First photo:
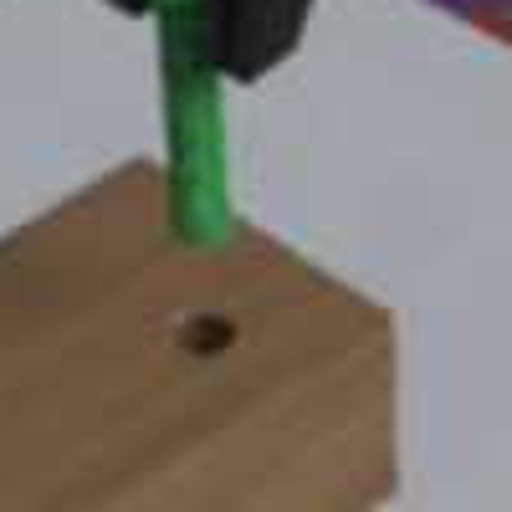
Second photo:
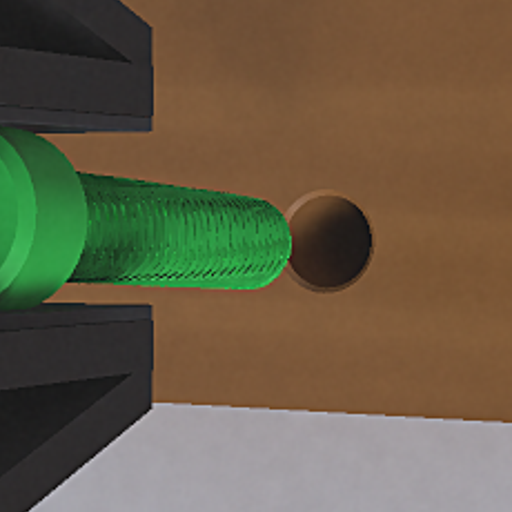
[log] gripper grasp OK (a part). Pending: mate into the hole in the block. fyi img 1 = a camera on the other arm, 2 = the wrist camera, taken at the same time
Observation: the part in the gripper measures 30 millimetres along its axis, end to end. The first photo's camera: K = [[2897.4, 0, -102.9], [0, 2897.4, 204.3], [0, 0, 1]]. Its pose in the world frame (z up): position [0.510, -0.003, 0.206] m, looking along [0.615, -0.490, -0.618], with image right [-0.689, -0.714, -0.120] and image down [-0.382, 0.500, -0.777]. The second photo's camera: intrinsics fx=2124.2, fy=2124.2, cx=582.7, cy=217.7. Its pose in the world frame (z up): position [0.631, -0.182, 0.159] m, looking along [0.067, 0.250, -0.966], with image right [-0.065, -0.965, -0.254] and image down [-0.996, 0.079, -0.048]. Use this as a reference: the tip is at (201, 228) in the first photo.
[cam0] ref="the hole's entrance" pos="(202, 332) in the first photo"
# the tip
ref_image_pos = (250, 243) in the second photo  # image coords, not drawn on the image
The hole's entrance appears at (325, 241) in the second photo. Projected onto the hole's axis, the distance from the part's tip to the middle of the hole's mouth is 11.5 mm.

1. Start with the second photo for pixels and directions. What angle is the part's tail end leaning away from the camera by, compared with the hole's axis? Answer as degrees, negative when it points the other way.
0
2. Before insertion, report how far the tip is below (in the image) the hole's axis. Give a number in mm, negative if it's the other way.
0.5
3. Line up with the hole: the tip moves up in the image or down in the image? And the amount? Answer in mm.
Up, 0.5 mm
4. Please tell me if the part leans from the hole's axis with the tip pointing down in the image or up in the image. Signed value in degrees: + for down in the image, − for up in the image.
0
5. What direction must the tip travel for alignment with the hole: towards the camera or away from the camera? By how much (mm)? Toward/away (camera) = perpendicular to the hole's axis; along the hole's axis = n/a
Away, 0.3 mm
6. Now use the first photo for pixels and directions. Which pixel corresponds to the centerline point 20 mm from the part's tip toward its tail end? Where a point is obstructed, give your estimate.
(187, 30)
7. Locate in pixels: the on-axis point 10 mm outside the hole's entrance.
(195, 241)
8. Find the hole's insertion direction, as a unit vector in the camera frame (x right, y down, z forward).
[0.12, 0.78, 0.62]
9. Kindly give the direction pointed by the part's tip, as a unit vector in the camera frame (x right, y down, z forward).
[0.12, 0.78, 0.62]
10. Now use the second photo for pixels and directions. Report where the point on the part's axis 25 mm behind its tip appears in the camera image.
(7, 221)
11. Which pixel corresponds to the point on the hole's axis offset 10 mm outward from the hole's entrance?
(256, 234)
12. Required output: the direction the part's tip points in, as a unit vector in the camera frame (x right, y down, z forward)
[0.25, 0.05, 0.97]
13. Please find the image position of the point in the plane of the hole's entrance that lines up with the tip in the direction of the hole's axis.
(330, 250)
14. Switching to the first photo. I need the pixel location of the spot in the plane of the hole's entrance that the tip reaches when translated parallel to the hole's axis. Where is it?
(209, 333)
